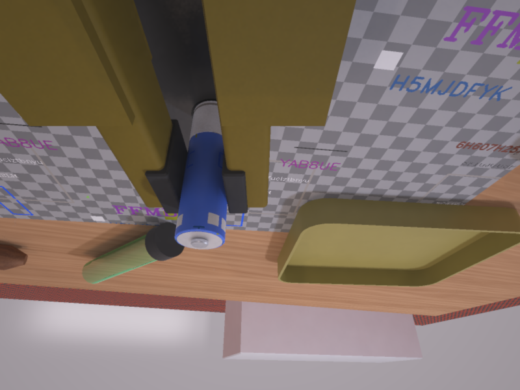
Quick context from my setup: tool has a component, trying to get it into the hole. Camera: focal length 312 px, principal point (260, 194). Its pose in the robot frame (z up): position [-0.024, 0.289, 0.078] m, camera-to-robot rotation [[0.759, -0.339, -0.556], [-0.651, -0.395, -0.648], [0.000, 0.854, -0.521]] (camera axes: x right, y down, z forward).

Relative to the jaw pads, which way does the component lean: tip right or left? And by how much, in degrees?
0°

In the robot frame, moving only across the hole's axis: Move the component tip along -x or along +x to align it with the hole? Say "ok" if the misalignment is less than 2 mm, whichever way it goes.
ok

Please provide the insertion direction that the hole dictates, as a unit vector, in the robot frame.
[0.00, 0.00, -1.00]

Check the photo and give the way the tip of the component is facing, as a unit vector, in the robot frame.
[0.00, 0.00, -1.00]

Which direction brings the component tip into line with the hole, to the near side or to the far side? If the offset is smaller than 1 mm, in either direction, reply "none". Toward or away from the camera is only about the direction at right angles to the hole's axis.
far side

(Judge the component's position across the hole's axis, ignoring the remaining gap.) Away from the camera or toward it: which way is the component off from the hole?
toward
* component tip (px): (213, 115)
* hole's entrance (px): (214, 116)
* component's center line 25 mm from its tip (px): (207, 170)
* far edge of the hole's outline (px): (213, 131)
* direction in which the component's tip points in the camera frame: [0.00, -0.85, 0.52]
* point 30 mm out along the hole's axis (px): (207, 182)
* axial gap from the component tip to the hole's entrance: 1.5 mm
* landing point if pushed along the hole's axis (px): (213, 112)
